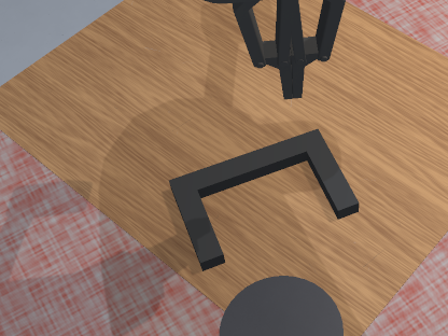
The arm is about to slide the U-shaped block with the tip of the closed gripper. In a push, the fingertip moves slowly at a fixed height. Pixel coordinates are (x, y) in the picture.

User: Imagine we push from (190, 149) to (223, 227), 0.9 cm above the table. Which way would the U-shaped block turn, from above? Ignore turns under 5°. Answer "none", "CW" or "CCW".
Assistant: CCW
